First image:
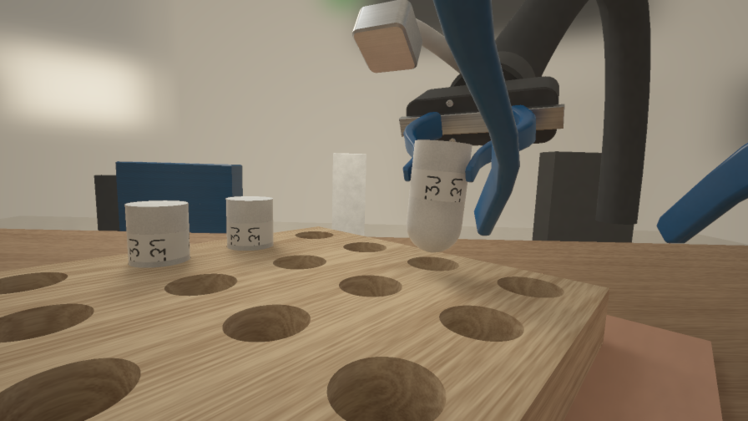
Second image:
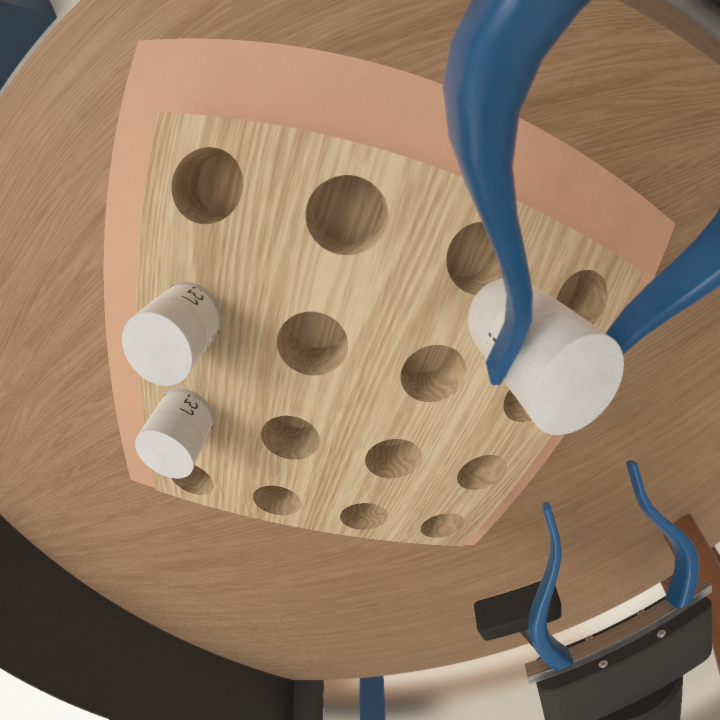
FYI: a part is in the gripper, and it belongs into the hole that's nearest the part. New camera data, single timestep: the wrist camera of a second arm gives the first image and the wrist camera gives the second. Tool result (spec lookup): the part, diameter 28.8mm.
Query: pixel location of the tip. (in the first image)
(430, 251)
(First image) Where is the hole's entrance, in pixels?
(433, 263)
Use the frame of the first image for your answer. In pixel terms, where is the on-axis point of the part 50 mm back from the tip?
(441, 156)
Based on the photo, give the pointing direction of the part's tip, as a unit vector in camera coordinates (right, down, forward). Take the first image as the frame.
[-0.09, 0.99, 0.13]
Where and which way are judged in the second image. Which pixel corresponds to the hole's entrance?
(483, 259)
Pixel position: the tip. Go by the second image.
(493, 305)
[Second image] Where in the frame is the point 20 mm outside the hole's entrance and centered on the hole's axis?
(502, 274)
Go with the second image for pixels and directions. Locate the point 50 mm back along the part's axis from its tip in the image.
(567, 374)
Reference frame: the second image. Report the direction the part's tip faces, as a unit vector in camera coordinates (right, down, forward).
[-0.07, -0.47, 0.88]
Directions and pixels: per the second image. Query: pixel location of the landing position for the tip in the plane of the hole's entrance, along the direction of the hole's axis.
(484, 296)
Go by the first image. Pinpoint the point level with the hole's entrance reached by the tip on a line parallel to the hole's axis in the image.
(429, 270)
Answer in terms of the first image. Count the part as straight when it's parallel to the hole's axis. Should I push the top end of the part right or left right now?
Left
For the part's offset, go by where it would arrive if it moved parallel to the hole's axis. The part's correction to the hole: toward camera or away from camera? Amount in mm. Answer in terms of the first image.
Away from camera, 15.1 mm.
